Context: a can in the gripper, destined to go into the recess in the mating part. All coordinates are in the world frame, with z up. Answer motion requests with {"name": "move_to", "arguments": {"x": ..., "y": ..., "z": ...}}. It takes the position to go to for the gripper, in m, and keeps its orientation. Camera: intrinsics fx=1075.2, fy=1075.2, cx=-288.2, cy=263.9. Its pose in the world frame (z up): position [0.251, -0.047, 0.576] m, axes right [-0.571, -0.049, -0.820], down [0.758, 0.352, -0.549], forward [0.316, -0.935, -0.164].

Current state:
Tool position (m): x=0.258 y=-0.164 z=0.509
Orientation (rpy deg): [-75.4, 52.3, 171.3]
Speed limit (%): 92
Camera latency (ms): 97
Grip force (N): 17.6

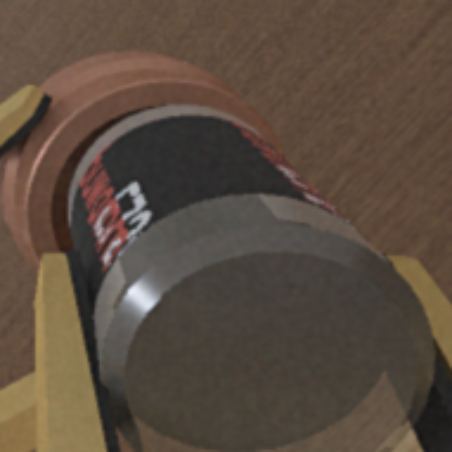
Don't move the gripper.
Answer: {"name": "move_to", "arguments": {"x": 0.258, "y": -0.164, "z": 0.509}}
